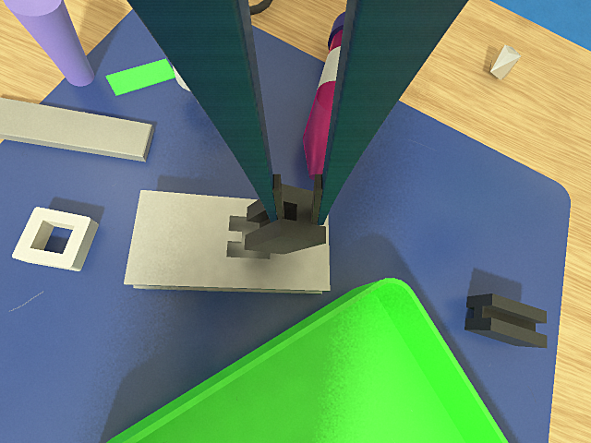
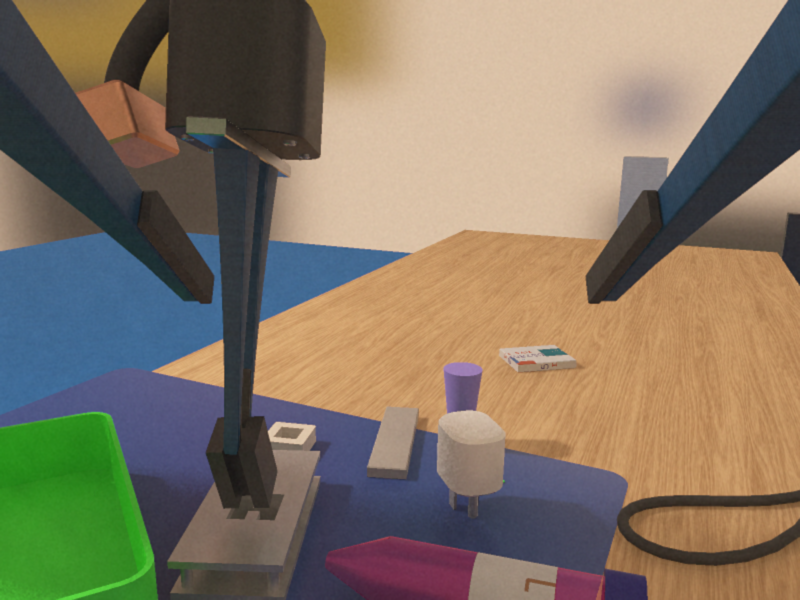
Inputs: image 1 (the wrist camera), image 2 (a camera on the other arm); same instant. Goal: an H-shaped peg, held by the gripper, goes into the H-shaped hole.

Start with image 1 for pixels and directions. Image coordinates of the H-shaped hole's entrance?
(249, 237)
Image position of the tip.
(265, 231)
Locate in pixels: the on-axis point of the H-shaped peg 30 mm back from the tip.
(297, 217)
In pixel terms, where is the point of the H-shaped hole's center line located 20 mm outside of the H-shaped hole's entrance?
(252, 225)
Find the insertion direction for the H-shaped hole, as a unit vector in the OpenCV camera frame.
[-0.20, 0.31, 0.93]
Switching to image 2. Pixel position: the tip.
(251, 489)
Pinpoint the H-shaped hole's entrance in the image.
(256, 506)
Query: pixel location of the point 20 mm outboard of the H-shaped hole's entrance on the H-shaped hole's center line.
(254, 467)
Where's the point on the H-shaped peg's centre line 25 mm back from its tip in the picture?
(240, 451)
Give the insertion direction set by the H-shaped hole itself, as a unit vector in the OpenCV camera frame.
[-0.01, 0.97, 0.25]
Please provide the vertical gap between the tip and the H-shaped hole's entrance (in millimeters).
12.8 mm
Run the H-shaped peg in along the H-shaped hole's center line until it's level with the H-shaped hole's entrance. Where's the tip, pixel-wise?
(252, 514)
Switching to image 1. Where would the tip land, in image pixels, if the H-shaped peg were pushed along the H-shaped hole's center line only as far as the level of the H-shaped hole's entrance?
(263, 238)
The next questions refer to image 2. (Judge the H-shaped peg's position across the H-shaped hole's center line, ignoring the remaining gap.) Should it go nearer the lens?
No
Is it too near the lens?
Yes
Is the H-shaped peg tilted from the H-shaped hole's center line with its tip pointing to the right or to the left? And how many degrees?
right, 8.6 deg
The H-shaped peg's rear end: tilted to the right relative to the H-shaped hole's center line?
no
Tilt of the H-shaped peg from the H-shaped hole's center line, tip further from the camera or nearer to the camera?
further
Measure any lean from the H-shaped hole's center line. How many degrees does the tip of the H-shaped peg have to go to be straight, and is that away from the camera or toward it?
18.1°, toward the camera
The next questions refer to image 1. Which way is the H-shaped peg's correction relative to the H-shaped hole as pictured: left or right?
Left
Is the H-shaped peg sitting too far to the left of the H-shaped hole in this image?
No
